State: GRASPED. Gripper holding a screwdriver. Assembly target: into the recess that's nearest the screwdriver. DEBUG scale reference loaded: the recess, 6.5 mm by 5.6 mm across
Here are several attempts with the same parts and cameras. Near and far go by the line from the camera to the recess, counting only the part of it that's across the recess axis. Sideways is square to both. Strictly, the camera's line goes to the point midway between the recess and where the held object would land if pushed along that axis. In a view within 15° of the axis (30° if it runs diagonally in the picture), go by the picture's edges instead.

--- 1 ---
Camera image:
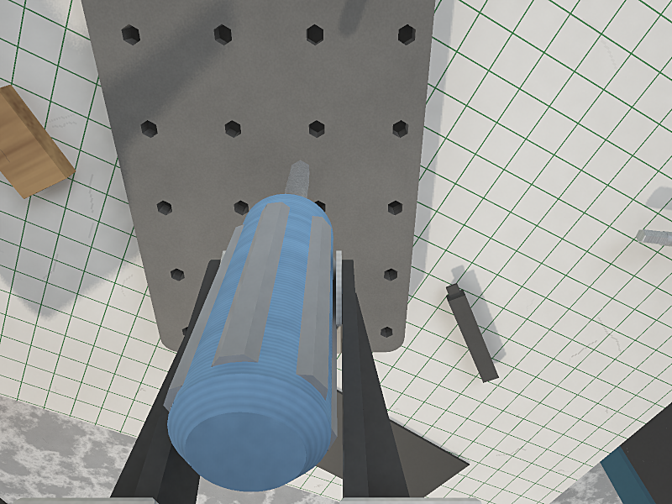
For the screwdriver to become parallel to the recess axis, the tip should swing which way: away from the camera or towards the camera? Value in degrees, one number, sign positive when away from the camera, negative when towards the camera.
0
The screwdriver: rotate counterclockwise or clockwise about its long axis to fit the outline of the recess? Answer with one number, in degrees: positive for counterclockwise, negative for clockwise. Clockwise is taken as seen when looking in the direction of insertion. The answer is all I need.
0
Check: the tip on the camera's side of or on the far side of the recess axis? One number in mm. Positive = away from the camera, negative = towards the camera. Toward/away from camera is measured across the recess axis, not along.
5
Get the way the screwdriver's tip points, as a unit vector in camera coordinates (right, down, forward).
[0.00, -0.49, 0.87]

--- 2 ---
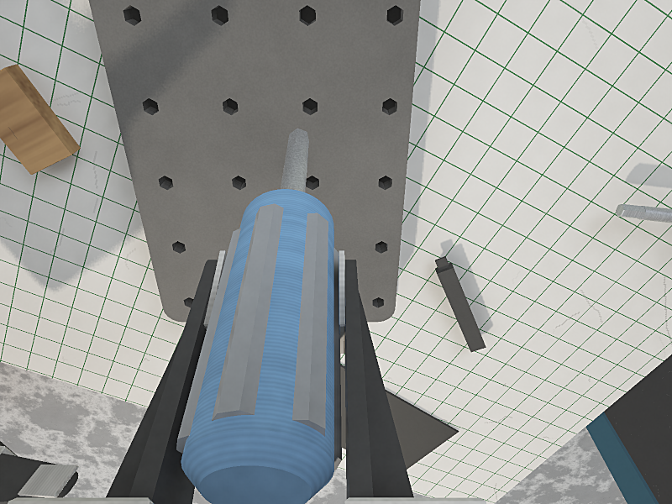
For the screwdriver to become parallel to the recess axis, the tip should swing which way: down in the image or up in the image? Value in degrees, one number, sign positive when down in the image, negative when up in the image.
9
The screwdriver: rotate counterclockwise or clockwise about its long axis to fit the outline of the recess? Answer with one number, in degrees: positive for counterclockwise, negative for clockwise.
-7
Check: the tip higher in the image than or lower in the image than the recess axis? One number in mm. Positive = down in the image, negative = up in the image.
-2
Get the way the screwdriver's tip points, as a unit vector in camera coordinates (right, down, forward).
[0.00, -0.64, 0.77]

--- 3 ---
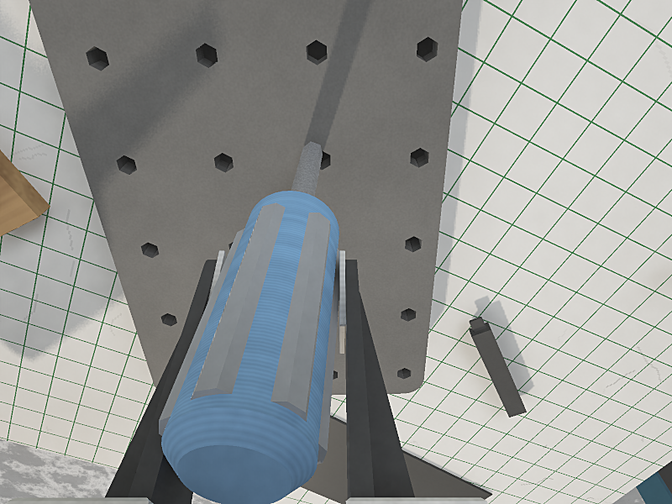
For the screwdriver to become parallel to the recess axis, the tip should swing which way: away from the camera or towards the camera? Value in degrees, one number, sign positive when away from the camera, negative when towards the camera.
4
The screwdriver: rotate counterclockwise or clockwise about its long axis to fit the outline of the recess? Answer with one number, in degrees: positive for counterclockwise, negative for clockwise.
-8
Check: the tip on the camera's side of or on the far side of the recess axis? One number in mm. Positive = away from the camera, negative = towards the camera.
-3
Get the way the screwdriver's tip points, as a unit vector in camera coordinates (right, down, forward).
[0.06, -0.58, 0.81]

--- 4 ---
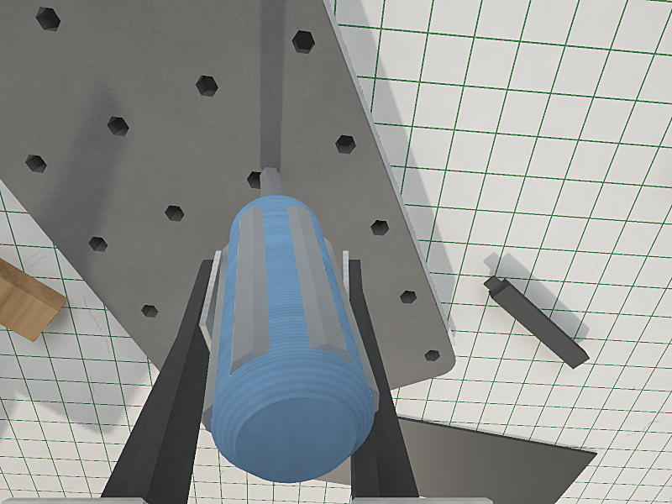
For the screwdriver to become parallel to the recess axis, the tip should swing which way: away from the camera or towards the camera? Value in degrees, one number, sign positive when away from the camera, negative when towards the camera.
-6
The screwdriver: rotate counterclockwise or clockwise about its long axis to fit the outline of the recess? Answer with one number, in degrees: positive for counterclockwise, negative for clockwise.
0
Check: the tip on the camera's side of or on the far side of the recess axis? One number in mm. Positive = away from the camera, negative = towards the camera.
-3
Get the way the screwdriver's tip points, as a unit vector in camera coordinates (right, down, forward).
[-0.15, -0.46, 0.88]

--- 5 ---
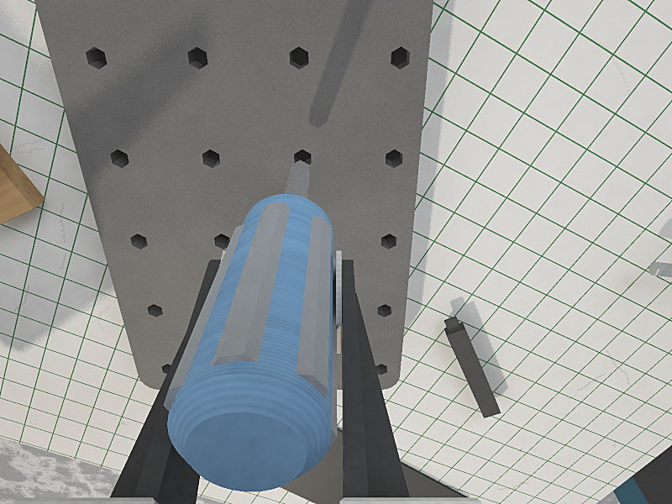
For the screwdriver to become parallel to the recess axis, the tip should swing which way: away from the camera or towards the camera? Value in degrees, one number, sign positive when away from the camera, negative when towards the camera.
0
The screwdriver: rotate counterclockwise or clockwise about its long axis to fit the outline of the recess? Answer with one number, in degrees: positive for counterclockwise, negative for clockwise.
0
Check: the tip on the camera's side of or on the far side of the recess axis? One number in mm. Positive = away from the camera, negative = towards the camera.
0
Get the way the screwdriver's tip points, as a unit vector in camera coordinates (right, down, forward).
[0.00, -0.49, 0.87]

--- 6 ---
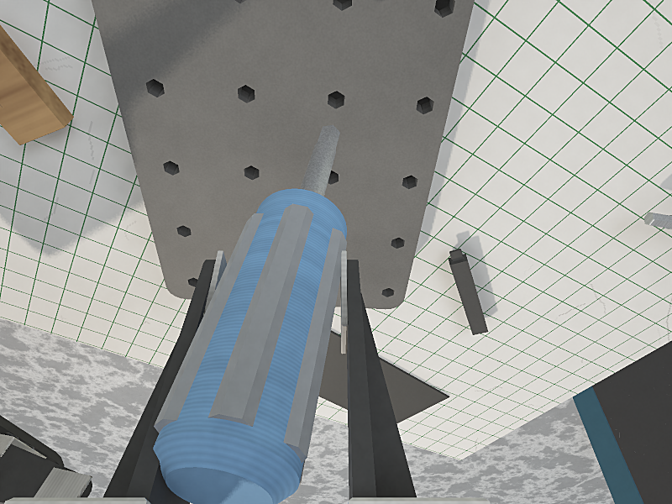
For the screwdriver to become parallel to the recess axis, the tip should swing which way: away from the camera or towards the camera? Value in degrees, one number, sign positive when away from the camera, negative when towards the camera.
0
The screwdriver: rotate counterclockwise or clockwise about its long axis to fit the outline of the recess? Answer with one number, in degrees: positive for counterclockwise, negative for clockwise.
13
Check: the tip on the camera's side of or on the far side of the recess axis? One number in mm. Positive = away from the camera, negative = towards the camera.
-1
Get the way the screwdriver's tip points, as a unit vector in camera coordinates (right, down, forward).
[0.14, -0.66, 0.74]

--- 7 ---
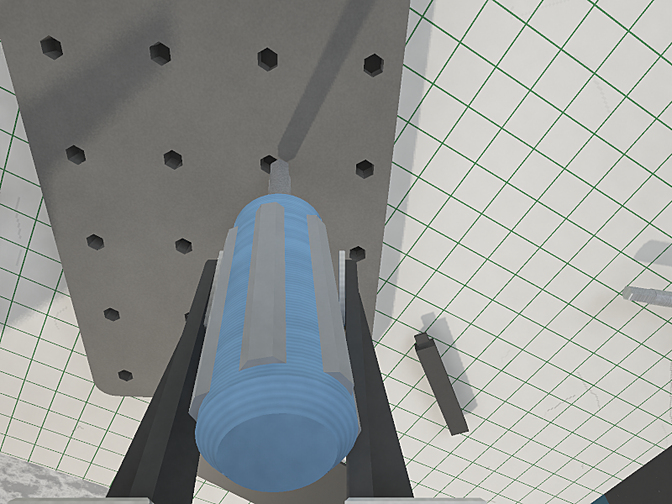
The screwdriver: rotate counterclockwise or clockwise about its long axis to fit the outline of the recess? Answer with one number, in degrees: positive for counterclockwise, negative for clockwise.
-3
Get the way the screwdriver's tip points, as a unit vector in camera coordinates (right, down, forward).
[-0.10, -0.50, 0.86]
